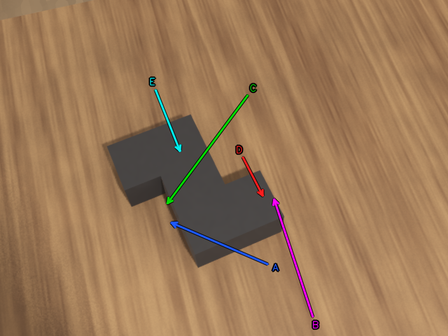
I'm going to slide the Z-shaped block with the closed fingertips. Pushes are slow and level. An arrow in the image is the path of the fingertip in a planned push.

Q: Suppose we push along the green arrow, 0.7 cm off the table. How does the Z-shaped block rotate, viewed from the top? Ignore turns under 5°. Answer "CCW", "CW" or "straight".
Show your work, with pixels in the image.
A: The push goes from (247, 95) to (167, 203).
In the image, it goes mostly down.
The center of mass is at (194, 189).
The push's line passes left of the center of mass.
Pushing down, left of the center of mass, turns it counterclockwise.
Answer: CCW
